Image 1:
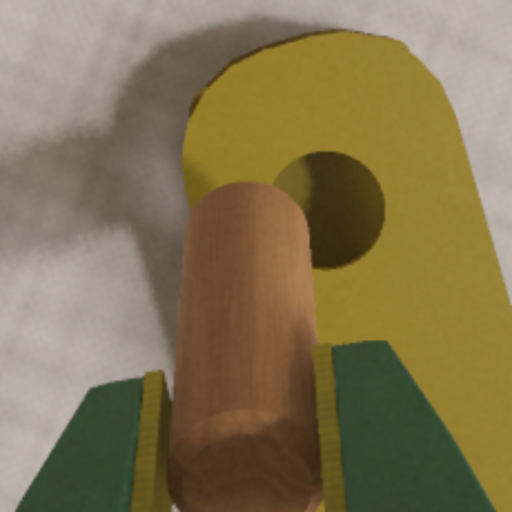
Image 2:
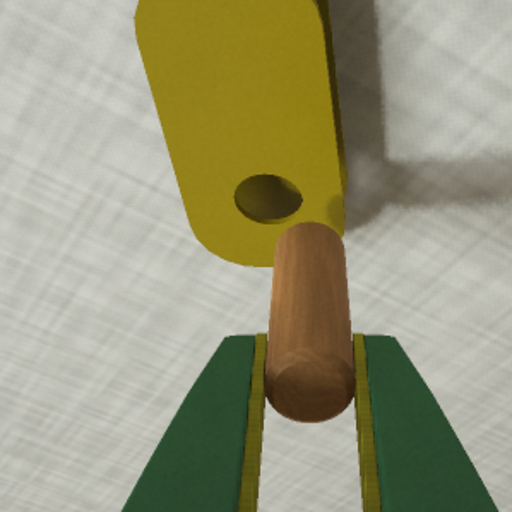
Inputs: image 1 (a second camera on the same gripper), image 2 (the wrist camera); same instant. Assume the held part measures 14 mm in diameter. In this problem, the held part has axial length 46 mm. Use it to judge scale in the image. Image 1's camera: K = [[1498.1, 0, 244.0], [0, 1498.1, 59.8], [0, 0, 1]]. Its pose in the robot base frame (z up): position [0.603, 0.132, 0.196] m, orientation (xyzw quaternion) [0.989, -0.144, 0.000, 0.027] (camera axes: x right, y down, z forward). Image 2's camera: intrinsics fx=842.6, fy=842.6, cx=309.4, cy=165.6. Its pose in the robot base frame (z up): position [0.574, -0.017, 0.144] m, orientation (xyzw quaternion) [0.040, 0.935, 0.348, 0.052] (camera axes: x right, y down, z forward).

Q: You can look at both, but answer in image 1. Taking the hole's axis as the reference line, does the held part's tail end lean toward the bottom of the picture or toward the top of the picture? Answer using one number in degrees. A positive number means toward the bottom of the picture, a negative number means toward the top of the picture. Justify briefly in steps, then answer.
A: Leading end at (246, 230)
30 mm back along its center line: (247, 382)
If it were straight, that would be at (249, 283)
The difference has a component of 103.1 px toward the bottom of the picture
At about 10.45 px/mm, that's 103.1 / 10.45 = 9.9 mm
Its tail end leans asin(9.9 / 30) = 19° that way, so its leading end points toward the top of the picture
Answer: 19
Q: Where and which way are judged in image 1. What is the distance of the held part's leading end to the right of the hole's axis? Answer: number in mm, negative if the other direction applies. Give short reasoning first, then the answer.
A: Leading end at (246, 230), hole at (325, 210)
Gap along the axis ≈ 12.5 mm
Pushed straight in, it lands at (245, 213)
Its miss has a component of 80.1 px to the left
Scale that way ≈ 8.18 px/mm
Offset = 80.1 / 8.18 = 9.8 mm
Answer: -9.8
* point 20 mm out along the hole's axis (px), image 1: (337, 238)
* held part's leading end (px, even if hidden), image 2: (309, 249)
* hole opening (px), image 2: (268, 200)
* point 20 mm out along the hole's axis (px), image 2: (257, 270)
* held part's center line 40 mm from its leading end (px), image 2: (309, 369)
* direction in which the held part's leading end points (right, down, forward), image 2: [0.00, -0.38, 0.93]
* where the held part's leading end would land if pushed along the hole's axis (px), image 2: (314, 207)
